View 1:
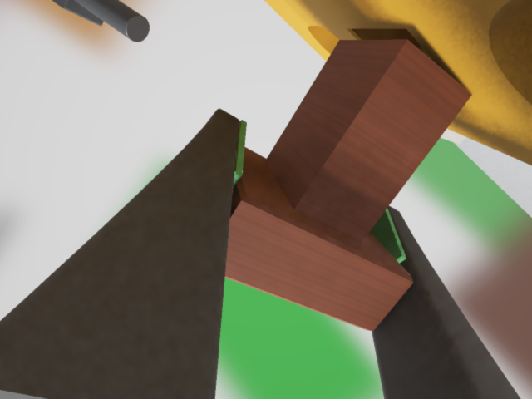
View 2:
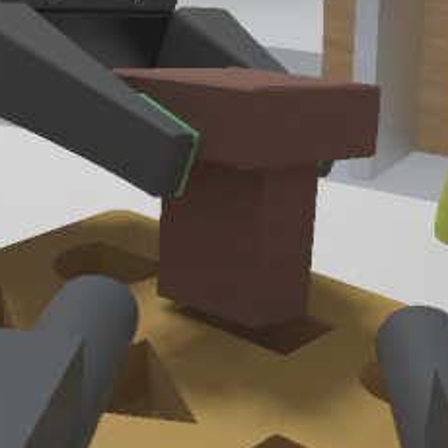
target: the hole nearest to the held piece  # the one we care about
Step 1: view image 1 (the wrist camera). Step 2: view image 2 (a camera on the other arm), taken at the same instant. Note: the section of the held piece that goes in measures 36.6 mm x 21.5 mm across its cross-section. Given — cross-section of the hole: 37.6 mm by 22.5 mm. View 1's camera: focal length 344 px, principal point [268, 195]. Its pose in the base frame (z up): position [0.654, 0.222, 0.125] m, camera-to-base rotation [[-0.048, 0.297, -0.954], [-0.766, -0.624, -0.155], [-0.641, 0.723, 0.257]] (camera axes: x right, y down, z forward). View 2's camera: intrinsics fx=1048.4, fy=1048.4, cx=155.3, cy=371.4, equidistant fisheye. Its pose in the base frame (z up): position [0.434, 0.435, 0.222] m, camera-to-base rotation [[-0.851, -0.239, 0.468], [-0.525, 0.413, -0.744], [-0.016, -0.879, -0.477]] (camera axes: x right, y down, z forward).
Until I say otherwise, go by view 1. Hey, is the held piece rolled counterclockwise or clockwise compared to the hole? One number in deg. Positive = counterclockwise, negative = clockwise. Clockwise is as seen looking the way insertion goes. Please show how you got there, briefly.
Across its tip, its midline runs from [366, 39] to [423, 85]
Matched to the hole, that would run from [366, 39] to [424, 85]
So it's rolled about 2° clockwise
Answer: -2
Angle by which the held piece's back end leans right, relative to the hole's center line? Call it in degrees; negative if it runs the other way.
+9
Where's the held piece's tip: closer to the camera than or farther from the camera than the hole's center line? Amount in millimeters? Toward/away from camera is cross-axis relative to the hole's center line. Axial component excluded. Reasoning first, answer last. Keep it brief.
View 1: tip at [396, 63], hole at [398, 59]
View 2: tip at [230, 304], hole at [256, 318]
Let g be the gap along the axis, d the offset away from view 1's camera, and s the offset to the right in view 1
s ≈ 0.3 mm
In view 1 it looks 1.0 mm out along the axis: 0.97 g + 0.24 d = 1.0
In view 2 it looks -7.1 mm across the axis (right is positive): 0.96 d + 0.27 s = -7.1
Solving: g = 2.9 mm, d = -7.5 mm
Answer: closer, 7.5 mm
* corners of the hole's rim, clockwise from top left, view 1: [349, 30], [406, 31], [462, 97], [393, 77]
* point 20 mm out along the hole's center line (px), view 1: [348, 115]
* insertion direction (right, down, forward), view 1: [0.64, -0.72, -0.26]
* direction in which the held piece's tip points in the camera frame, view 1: [0.52, -0.82, -0.25]
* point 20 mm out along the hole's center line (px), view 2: [258, 250]
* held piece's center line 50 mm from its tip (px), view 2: [242, 123]
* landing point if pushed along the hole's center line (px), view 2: [230, 314]
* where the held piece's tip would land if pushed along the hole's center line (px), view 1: [404, 54]
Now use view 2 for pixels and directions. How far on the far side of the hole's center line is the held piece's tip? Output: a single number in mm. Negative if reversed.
+2.4
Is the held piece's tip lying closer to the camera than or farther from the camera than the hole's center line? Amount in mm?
farther, 2.4 mm
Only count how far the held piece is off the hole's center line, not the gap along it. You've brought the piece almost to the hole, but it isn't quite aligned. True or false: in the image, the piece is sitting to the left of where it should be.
True
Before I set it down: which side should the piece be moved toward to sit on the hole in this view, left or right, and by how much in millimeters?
Right, 7.0 millimeters
